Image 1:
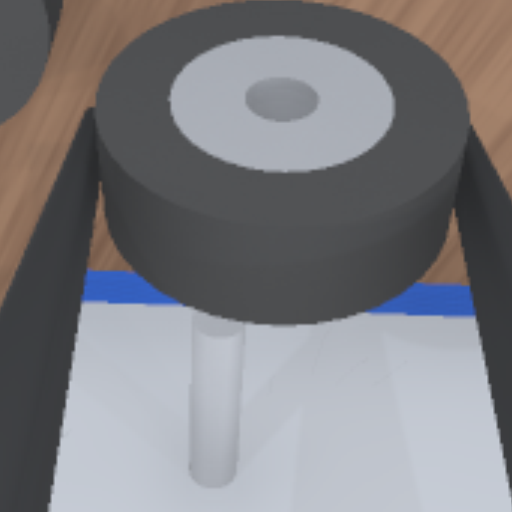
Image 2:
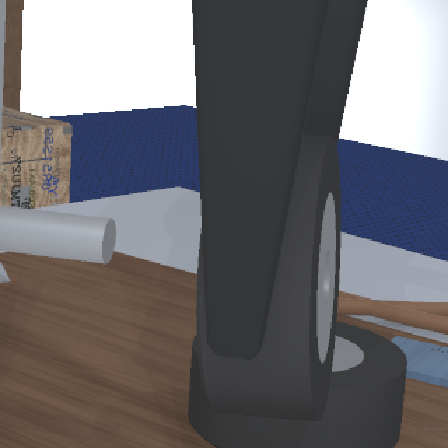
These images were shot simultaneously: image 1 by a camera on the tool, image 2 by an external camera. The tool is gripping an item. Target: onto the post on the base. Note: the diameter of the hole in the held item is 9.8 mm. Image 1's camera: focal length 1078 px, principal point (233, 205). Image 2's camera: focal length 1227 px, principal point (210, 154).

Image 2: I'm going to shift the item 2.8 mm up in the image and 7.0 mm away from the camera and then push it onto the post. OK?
No. Swing the item's back end 4° down in the image, pivoting on its leading end. Then make that move, and slide it straight on.
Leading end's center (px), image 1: (276, 199)
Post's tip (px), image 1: (219, 318)
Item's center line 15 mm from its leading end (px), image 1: (280, 117)
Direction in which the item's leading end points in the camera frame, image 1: [-0.01, 0.73, 0.68]
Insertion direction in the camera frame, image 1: [-0.04, 0.77, 0.63]
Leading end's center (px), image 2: (224, 271)
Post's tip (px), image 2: (109, 241)
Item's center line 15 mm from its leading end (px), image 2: (309, 276)
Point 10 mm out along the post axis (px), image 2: (160, 247)
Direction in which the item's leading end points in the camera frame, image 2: [-0.98, -0.04, 0.20]
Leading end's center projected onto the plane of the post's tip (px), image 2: (96, 255)
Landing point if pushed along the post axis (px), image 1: (267, 316)

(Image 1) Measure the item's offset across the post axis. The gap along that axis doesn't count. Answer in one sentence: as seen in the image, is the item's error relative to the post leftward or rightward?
Its error is rightward.
